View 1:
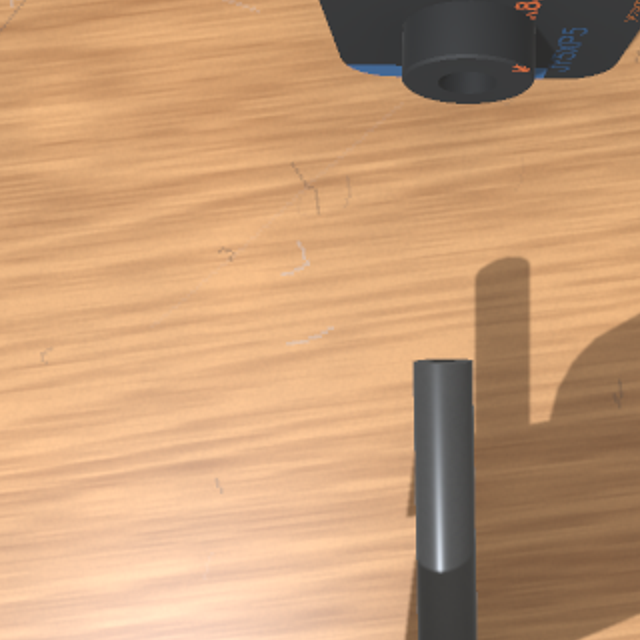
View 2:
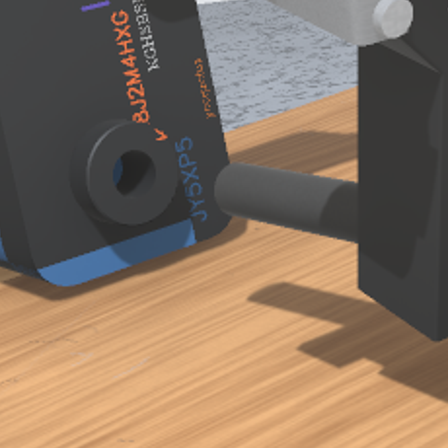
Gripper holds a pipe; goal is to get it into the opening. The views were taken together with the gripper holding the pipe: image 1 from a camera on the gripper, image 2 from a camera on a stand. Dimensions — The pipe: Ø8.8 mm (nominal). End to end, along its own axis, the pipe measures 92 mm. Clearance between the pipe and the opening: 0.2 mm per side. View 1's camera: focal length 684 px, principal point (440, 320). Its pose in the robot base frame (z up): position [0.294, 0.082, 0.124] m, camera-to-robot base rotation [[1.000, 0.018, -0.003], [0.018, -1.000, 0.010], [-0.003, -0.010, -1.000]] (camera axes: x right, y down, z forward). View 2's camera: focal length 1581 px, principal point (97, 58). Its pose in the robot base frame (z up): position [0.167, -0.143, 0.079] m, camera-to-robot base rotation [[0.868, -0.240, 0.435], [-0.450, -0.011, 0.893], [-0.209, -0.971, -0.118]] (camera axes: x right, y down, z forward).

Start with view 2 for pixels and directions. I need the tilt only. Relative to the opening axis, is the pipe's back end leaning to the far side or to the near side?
Far side
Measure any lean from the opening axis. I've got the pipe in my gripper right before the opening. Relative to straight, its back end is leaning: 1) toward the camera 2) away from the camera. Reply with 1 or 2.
2
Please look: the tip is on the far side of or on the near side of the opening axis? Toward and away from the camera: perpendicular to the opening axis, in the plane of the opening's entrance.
Near side
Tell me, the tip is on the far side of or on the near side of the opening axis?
Near side
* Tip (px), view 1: (442, 361)
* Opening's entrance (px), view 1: (467, 83)
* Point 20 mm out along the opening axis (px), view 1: (465, 216)
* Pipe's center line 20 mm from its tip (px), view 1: (445, 496)
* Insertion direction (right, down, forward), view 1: [0.02, -1.00, 0.01]
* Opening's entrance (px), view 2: (134, 174)
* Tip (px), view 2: (236, 189)
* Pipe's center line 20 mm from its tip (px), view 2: (310, 203)
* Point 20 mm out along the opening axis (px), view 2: (187, 182)
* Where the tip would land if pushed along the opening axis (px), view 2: (118, 170)
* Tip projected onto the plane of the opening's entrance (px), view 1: (447, 78)
